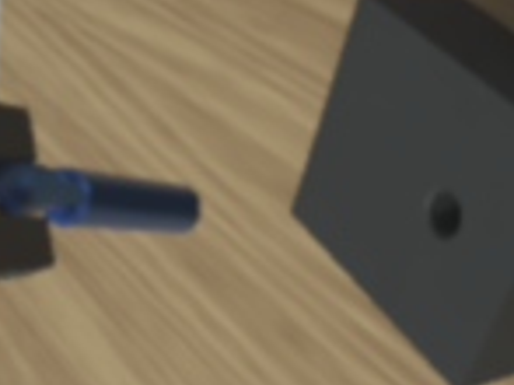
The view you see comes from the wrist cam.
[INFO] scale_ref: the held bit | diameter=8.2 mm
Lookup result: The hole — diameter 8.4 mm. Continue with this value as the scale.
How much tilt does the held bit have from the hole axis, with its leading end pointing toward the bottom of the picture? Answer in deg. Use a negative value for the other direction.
6
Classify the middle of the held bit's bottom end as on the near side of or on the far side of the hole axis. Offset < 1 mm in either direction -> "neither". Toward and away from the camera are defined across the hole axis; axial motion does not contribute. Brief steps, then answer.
Leading end at (181, 209), hole at (443, 214)
Gap along the axis ≈ 46.3 mm
Pushed straight in, it lands at (395, 180)
Its miss has a component of 42.3 px to the far side
Scale that way ≈ 3.72 px/mm
Offset = 42.3 / 3.72 = 11.4 mm
Answer: Far side
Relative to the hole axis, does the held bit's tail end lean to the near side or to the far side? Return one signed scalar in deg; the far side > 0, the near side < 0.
-33
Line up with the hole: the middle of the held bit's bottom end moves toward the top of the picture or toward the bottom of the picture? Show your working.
Leading end at (181, 209), hole at (443, 214)
Gap along the axis ≈ 46.3 mm
Pushed straight in, it lands at (395, 180)
Its miss has a component of 40.9 px toward the top of the picture
Scale that way ≈ 5.51 px/mm
Offset = 40.9 / 5.51 = 7.4 mm
Answer: Down
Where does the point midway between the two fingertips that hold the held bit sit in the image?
(31, 192)
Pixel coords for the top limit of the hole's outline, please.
(439, 190)
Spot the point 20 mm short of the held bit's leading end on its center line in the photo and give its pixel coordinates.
(117, 202)
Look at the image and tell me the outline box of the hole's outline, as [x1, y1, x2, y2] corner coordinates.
[426, 190, 459, 237]
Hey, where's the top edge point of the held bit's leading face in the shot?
(179, 189)
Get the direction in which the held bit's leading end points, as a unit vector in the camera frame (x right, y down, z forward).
[0.46, 0.06, 0.89]
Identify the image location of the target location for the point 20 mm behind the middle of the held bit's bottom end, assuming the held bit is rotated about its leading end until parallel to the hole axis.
(68, 224)
